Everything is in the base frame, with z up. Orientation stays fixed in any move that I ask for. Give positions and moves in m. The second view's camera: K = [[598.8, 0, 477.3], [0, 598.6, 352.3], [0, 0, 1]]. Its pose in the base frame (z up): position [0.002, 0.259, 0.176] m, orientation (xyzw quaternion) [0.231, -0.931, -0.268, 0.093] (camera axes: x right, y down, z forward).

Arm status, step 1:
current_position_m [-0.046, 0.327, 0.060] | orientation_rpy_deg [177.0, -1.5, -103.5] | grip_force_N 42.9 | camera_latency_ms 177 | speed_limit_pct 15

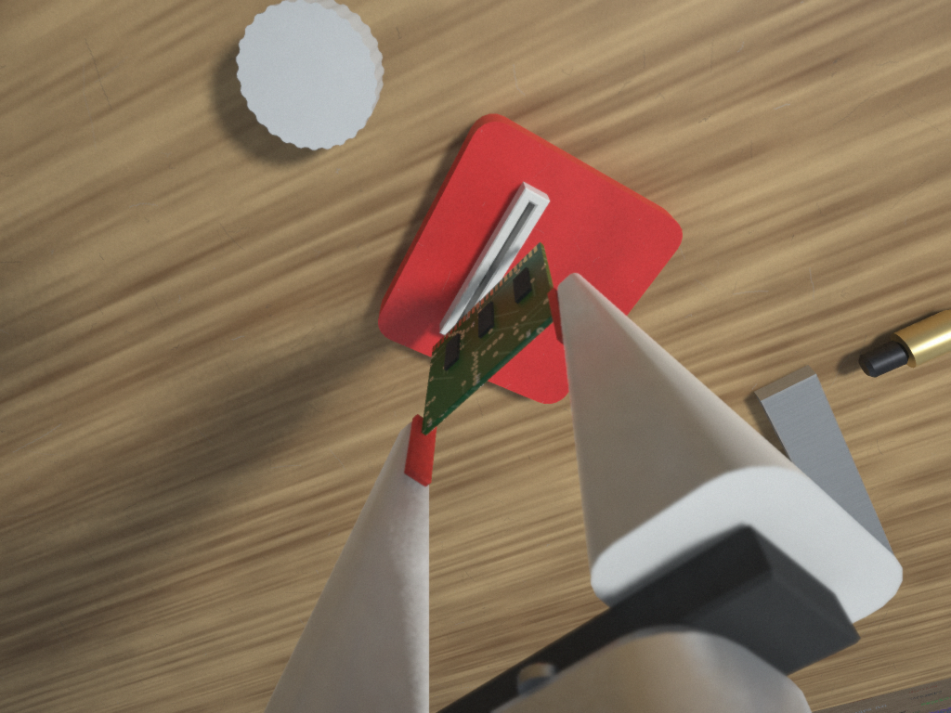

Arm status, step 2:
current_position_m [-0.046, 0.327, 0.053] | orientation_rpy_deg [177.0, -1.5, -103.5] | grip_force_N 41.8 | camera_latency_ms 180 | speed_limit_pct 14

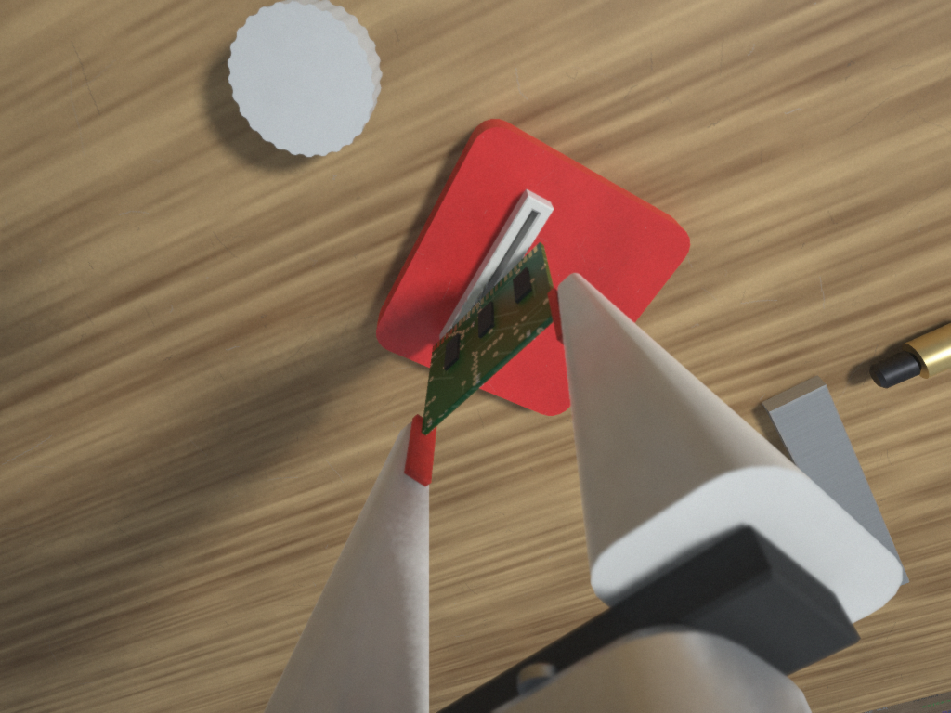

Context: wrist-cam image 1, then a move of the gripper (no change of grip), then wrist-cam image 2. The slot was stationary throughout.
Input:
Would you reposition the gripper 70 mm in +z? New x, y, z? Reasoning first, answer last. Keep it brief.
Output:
Now at [-0.046, 0.327, 0.053]
Move by [0.000, 0.000, 0.070]
x: -0.046 + 0.000 = -0.046
y: 0.327 + 0.000 = 0.327
z: 0.053 + 0.070 = 0.123
Final answer: [-0.046, 0.327, 0.123]
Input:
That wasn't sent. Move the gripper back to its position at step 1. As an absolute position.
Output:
[-0.046, 0.327, 0.060]
